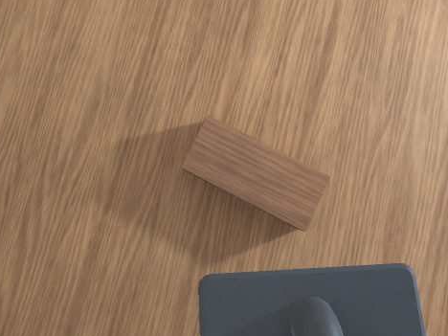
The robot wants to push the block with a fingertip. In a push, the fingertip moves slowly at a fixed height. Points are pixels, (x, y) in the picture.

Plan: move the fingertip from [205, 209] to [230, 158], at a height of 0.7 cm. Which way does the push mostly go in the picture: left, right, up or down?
up

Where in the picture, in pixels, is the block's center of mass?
[253, 172]

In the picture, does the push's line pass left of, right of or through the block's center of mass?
Left of it

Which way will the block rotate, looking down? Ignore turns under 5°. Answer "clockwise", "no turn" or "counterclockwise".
clockwise
